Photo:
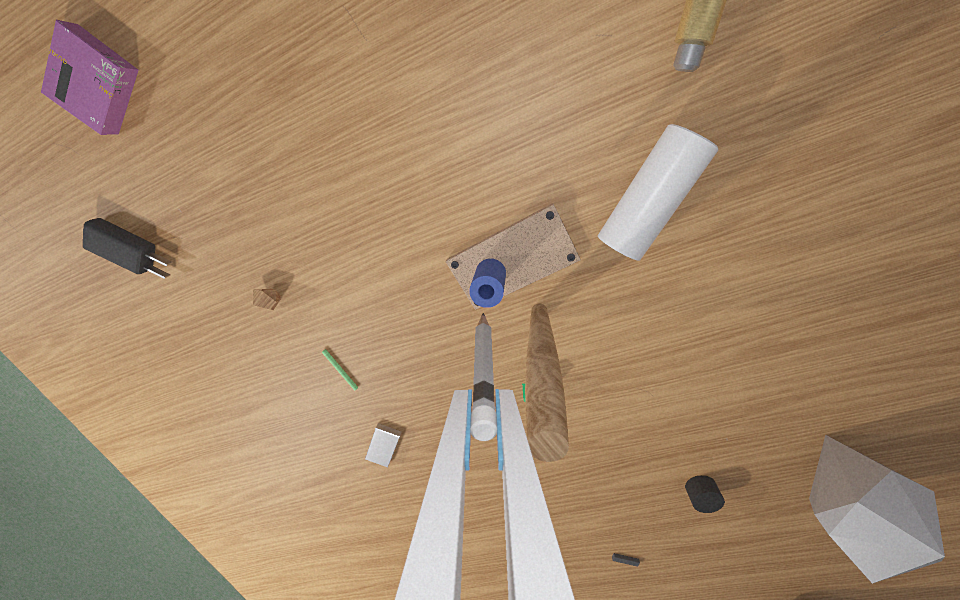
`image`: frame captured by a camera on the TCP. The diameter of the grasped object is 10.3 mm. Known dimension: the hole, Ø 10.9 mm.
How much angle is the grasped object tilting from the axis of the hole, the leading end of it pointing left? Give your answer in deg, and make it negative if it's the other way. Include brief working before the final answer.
Leading end at [483, 313]
50 mm back along its center line: [483, 356]
If it were straight, that would be at [473, 357]
The difference has a component of 9.5 px right
At about 1.97 px/mm, that's 9.5 / 1.97 = 4.8 mm
Its rear end leans asin(4.8 / 50) = 6° that way, so its leading end points left
=> 6

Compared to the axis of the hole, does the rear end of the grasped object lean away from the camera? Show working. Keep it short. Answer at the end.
If it were straight, the grasped object would be seen about 27° from end-on
It's seen about 26° from end-on
Its rear end leans 27 - 26 = 1° toward the camera, so its leading end points away from the camera
=> No

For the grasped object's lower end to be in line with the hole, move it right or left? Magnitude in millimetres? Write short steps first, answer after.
Leading end at [483, 313], hole at [486, 292]
Gap along the axis ≈ 25.1 mm
Pushed straight in, it lands at [486, 297]
Its miss has a component of 1.7 px right
Scale that way ≈ 1.47 px/mm
Offset = 1.7 / 1.47 = 1.2 mm
=> Left, 1.2 mm

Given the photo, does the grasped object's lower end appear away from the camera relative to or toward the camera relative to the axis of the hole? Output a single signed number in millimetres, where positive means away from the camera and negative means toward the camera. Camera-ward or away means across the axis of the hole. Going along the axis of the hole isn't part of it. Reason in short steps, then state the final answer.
Leading end at [483, 313], hole at [486, 292]
Gap along the axis ≈ 25.1 mm
Pushed straight in, it lands at [486, 297]
Its miss has a component of 4.8 px away from the camera
Scale that way ≈ 1.34 px/mm
Offset = 4.8 / 1.34 = 3.6 mm
=> 3.6
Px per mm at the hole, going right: 1.5
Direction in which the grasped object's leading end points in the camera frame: [0.01, -0.40, 0.92]
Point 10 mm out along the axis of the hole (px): [484, 298]
